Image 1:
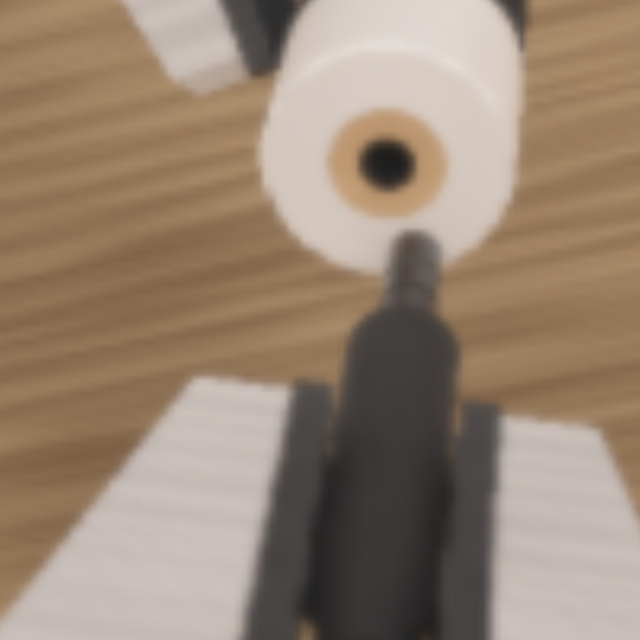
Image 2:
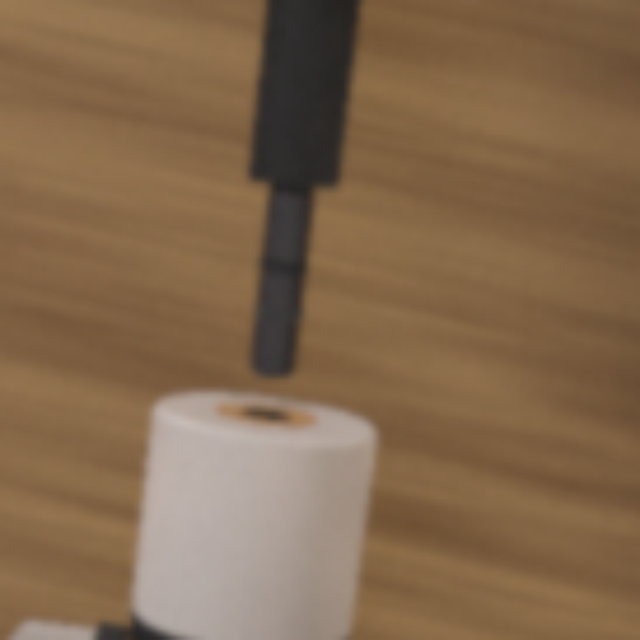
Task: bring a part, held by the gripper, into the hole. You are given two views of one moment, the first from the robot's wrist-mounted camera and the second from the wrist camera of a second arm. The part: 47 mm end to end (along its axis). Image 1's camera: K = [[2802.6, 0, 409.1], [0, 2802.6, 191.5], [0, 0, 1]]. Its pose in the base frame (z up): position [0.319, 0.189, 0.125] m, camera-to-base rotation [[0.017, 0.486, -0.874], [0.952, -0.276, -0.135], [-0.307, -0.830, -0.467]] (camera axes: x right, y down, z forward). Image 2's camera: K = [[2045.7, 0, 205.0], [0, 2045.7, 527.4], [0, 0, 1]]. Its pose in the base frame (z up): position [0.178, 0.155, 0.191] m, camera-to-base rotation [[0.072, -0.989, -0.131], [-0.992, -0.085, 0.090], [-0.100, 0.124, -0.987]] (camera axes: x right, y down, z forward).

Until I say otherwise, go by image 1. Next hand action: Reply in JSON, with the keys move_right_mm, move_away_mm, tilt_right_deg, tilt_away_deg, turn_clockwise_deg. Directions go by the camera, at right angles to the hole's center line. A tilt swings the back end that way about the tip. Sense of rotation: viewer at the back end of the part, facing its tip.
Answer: {"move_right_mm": -2.6, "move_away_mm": -4.7, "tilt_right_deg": 0, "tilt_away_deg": 0, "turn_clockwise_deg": 0}
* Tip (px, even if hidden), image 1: [416, 251]
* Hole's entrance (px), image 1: [387, 164]
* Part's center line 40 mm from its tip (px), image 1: [371, 599]
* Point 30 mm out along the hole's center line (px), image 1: [346, 395]
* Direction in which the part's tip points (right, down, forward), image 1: [0.06, -0.41, 0.91]
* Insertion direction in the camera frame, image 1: [0.06, -0.41, 0.91]
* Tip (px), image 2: [271, 376]
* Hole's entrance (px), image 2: [266, 415]
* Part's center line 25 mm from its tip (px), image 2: [310, 26]
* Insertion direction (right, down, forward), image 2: [-0.11, 0.96, 0.24]
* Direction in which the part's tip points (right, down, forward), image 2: [-0.10, 0.97, 0.24]
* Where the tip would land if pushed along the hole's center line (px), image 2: [268, 402]
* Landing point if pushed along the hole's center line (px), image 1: [418, 238]
